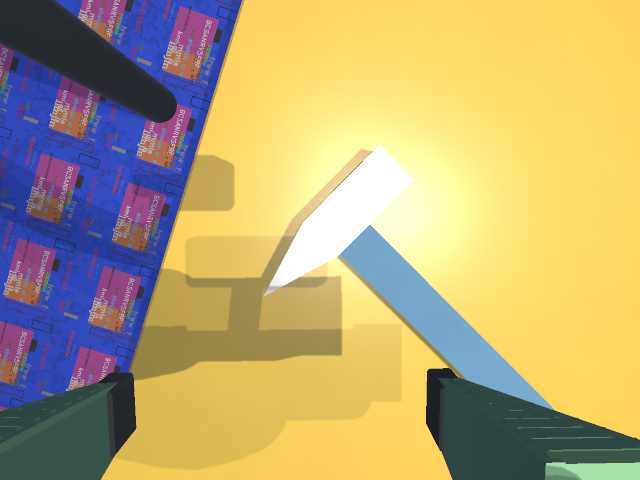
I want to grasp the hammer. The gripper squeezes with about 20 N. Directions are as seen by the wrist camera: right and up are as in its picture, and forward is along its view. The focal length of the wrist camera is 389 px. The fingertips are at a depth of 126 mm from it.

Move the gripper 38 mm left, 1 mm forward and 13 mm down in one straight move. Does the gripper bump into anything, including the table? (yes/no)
no

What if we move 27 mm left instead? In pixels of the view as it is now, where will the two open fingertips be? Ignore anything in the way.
[52, 401] and [343, 396]

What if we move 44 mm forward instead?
[183, 358] and [398, 356]

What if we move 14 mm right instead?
[180, 401] and [469, 396]

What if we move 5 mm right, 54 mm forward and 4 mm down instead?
[201, 361] and [404, 358]

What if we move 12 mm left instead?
[99, 401] and [390, 396]

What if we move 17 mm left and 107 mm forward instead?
[192, 326] and [349, 325]
